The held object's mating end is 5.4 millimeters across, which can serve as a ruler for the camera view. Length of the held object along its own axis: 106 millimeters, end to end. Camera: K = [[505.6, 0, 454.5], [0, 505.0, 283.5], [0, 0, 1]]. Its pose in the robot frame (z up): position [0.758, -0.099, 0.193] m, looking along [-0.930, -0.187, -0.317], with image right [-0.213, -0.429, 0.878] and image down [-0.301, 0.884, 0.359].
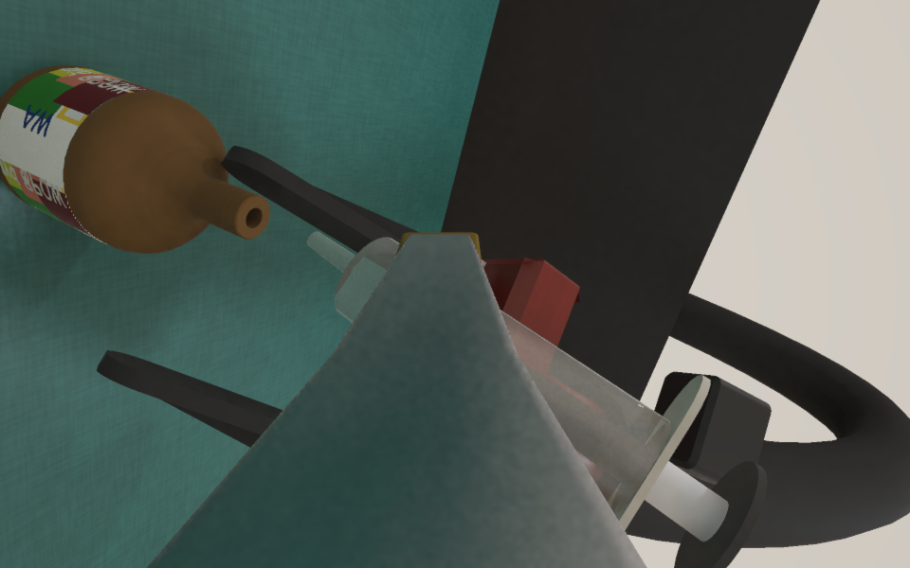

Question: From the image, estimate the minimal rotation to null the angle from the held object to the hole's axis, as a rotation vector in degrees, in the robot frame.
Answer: [11, 1, 0]
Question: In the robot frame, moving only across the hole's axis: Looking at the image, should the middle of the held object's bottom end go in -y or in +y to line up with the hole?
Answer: +y
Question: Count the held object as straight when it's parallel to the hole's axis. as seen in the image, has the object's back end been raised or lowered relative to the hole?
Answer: it's been lowered.
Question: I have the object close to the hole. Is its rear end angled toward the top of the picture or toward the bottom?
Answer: Bottom
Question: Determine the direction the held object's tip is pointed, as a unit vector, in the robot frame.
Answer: [0.02, -0.18, -0.98]
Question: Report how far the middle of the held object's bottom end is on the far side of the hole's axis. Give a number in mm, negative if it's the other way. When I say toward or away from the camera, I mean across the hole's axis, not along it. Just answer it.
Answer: -1.1
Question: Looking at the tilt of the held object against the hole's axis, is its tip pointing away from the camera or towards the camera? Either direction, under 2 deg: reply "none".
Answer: none
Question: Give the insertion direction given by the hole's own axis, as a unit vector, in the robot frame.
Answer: [0.00, 0.00, -1.00]
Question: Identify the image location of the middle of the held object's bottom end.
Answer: [313, 238]
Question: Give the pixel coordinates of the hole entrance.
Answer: [254, 218]
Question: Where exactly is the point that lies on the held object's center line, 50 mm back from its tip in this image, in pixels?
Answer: [474, 352]
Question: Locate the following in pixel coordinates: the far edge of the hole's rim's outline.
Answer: [261, 221]
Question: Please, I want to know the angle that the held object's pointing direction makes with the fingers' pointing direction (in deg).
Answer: 59.9 deg
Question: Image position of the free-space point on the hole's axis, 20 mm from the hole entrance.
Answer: [314, 243]
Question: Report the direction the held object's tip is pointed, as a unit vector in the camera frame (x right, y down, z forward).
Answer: [-0.79, -0.52, 0.32]
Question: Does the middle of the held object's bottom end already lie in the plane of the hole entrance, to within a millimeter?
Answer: No
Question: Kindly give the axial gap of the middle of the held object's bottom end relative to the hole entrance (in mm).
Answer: 20.1 mm
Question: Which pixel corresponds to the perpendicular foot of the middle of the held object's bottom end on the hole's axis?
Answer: [314, 243]
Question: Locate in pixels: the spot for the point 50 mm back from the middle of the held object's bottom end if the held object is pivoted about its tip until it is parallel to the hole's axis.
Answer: [495, 314]
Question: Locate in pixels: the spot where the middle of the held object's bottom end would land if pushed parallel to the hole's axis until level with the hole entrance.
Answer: [252, 213]
